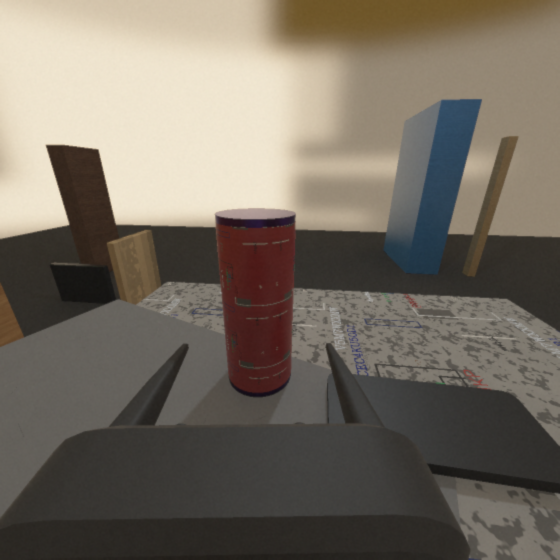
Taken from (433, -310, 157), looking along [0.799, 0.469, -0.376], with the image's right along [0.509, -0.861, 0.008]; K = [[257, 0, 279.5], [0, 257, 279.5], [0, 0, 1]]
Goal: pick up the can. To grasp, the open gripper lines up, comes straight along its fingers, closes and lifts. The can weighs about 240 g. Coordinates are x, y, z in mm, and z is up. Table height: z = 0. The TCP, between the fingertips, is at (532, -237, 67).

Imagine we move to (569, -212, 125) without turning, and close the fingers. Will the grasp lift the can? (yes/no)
yes
